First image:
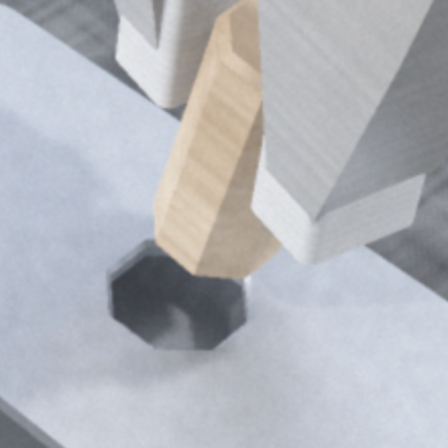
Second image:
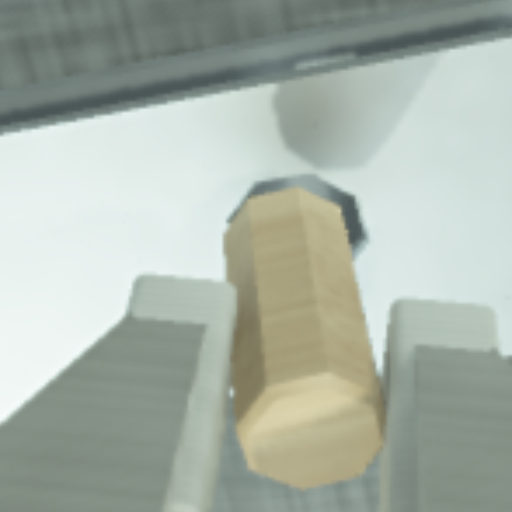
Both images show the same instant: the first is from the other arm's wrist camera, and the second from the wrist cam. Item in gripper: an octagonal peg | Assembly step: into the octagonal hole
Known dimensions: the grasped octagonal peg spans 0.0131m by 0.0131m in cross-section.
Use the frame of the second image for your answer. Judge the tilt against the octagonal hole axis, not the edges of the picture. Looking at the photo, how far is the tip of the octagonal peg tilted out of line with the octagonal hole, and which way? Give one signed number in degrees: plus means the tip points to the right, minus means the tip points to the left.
-7°
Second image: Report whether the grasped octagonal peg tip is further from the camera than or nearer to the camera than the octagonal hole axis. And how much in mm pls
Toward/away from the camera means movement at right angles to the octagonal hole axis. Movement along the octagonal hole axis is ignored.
nearer, 4.2 mm
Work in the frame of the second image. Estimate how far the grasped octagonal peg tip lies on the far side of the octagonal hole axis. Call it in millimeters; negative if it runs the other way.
-4.2
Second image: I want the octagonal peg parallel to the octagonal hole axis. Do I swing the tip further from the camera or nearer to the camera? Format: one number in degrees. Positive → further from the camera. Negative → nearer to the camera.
-2
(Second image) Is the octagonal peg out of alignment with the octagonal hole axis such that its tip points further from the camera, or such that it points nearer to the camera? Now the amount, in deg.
further, 2°
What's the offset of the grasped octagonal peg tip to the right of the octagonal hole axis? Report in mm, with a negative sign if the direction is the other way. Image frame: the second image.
-1.4
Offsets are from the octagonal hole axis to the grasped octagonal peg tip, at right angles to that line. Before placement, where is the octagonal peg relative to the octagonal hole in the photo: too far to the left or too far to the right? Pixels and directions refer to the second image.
It's too far to the left.
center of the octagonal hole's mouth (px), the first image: [180, 293]
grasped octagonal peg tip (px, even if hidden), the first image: [213, 232]
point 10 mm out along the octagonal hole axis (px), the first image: [192, 230]
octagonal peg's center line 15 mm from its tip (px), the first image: [249, 141]
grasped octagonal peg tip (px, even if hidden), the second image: [285, 235]
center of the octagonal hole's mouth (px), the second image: [298, 230]
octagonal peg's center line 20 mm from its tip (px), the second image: [304, 361]
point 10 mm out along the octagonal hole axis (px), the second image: [296, 287]
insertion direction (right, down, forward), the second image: [0.06, -0.51, 0.86]
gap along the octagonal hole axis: 6.2 mm
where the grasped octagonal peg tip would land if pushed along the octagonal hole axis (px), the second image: [287, 201]
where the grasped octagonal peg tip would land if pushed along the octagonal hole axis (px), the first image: [205, 271]
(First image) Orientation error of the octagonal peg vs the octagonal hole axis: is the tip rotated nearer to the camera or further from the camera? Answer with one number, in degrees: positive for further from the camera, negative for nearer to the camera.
4
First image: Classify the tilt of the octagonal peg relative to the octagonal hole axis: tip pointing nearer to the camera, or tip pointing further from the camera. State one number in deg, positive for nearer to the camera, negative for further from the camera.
-4
